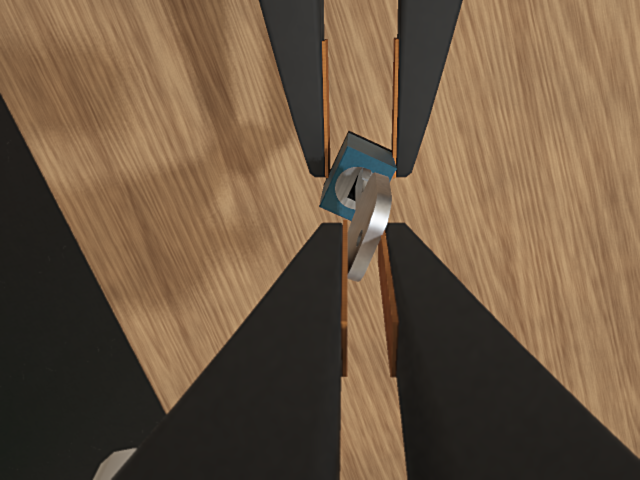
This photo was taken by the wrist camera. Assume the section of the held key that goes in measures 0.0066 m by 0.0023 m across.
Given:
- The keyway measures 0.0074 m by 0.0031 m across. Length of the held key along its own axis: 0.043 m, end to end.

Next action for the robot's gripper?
Swing the held key's rear end 8° up in the image, pivoting on its tip. Twist it 5° clockwise, as seen from its rear end. Shift the held key 2 mm left and 4 mm down in the image. Then guide it straight in.
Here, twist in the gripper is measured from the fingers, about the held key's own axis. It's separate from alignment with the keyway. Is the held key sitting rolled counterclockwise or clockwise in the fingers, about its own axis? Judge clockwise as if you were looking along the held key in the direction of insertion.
clockwise
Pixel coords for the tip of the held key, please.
(363, 174)
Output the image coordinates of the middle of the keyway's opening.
(357, 188)
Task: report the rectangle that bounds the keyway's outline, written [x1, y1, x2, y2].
[346, 174, 367, 201]
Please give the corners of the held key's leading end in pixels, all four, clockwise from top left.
(360, 169), (368, 172), (365, 178), (358, 176)
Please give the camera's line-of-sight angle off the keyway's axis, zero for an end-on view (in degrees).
16
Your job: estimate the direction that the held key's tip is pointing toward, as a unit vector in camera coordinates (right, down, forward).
[0.04, -0.47, 0.88]
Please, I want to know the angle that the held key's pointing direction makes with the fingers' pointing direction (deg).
4
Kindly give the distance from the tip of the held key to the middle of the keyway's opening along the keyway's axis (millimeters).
0
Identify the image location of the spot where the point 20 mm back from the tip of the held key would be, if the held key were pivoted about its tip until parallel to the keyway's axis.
(364, 194)
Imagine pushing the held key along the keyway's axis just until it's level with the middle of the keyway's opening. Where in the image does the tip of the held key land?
(363, 174)
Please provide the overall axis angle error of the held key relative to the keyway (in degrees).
8
